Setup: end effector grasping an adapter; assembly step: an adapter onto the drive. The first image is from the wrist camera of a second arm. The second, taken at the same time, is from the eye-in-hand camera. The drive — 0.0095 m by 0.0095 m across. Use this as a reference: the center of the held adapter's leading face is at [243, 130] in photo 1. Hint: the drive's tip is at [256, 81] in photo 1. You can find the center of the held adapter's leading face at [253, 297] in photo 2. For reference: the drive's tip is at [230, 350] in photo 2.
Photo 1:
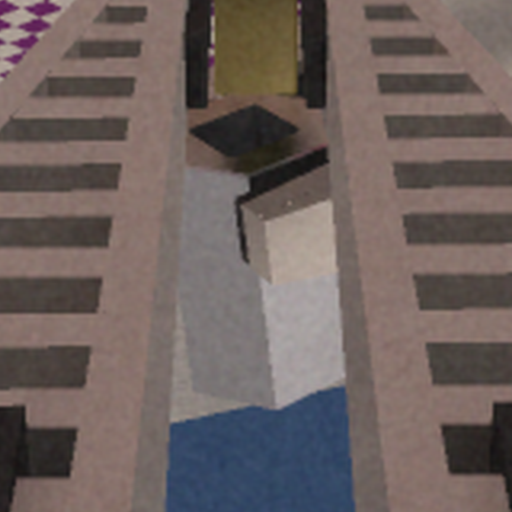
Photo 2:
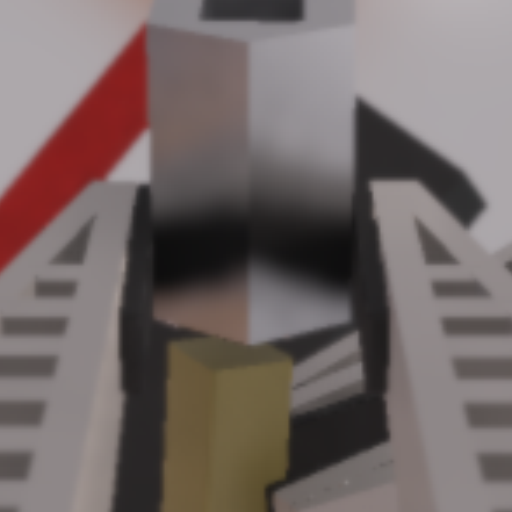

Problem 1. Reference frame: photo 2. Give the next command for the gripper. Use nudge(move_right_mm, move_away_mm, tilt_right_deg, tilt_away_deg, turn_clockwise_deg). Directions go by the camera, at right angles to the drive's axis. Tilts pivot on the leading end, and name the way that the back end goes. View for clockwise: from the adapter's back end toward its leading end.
nudge(-2.0, -3.0, 3, 9, -32)
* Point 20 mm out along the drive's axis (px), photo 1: [257, 241]
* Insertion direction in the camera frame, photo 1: [-0.01, -0.97, -0.23]
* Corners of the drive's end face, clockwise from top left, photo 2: [167, 342], [247, 331], [295, 359], [212, 371]
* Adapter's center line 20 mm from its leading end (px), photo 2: [253, 112]
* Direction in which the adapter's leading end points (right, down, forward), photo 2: [0.02, 0.93, 0.38]
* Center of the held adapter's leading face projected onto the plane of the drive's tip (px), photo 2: [251, 342]
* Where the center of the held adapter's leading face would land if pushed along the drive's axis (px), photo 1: [242, 91]
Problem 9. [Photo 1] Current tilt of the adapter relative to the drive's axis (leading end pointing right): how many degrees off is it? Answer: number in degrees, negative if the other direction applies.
-6
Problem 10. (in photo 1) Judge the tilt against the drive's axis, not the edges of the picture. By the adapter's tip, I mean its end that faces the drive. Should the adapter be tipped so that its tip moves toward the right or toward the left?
Its tip should move toward the right.
